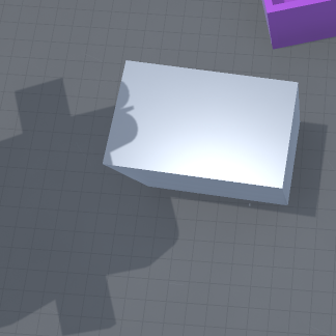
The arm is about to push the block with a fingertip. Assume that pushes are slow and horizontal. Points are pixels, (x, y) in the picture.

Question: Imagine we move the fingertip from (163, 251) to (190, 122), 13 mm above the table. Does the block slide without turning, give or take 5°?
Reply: No
